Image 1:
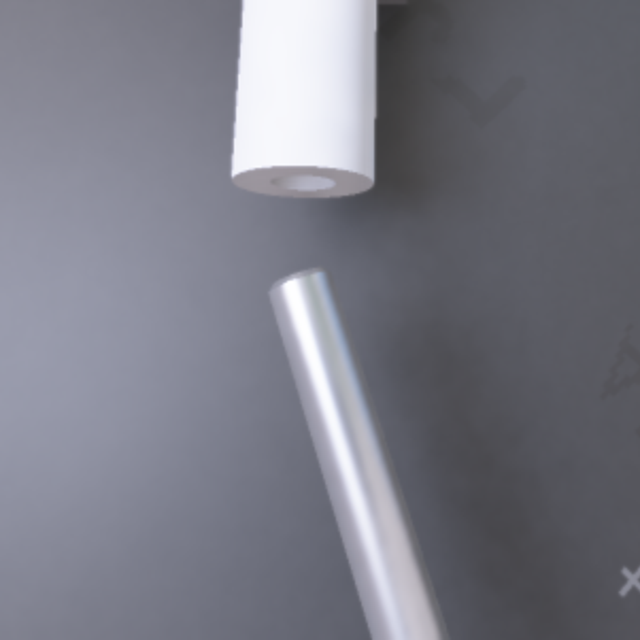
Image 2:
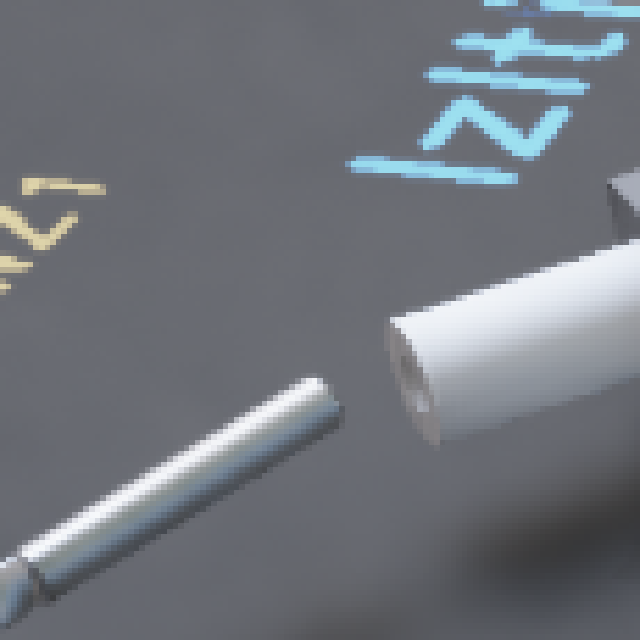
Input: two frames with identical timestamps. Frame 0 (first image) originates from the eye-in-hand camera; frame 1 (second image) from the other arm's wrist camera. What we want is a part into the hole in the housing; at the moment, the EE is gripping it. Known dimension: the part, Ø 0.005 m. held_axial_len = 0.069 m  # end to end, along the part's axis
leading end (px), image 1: (298, 276)
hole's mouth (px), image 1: (303, 182)
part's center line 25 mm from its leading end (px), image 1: (406, 623)
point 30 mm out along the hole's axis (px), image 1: (287, 599)
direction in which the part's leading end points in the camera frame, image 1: [-0.33, -0.91, 0.26]
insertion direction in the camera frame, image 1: [0.00, -0.96, 0.29]
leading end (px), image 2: (326, 400)
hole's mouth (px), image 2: (412, 384)
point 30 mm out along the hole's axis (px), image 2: (74, 498)
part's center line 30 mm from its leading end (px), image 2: (36, 574)
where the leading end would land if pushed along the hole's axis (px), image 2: (410, 372)
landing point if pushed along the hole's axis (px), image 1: (301, 179)
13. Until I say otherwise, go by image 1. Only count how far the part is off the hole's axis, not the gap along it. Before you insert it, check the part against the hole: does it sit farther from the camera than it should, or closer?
Closer
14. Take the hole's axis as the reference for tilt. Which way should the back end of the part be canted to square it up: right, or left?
It should be canted left.
